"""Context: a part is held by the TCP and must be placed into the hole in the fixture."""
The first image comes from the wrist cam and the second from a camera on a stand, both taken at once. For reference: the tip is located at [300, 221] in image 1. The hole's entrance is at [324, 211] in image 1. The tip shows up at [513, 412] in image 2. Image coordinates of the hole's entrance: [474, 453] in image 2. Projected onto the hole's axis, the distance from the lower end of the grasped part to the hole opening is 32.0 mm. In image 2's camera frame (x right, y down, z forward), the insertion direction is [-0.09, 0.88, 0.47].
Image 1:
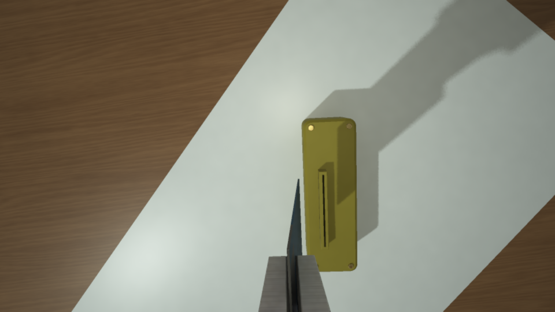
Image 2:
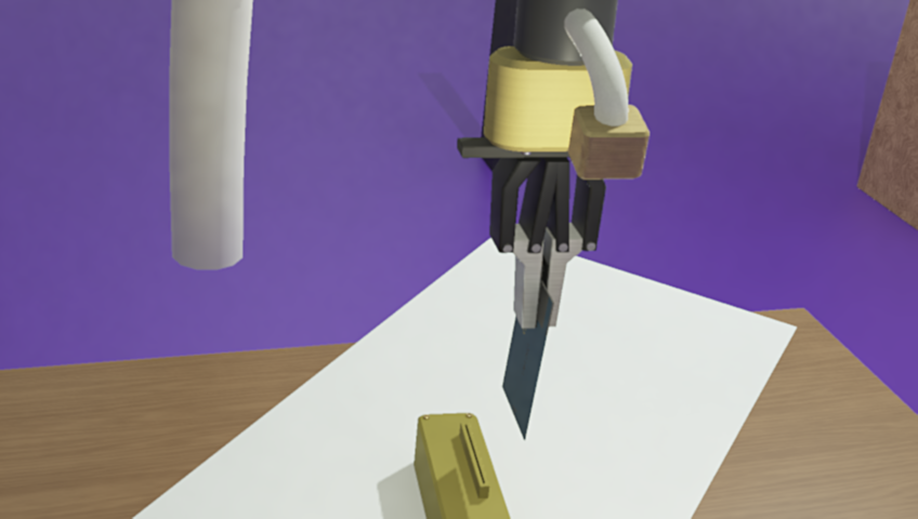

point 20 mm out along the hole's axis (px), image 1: [327, 221]
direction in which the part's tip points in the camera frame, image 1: [0.11, -0.20, 0.97]
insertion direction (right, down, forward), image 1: [0.04, -0.16, 0.99]
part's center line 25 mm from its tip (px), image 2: [520, 375]
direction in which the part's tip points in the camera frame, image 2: [-0.15, 0.90, 0.42]
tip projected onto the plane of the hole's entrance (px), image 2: [506, 457]
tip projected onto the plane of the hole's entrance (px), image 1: [298, 204]

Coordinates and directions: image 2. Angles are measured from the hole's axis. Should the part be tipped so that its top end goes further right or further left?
left

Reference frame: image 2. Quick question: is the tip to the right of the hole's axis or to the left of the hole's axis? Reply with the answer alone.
right

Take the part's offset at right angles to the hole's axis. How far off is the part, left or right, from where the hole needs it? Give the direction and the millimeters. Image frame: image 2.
19 mm right

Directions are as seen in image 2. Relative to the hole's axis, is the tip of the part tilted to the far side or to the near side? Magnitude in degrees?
3° to the near side

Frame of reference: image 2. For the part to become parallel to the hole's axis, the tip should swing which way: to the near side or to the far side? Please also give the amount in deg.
3° to the far side
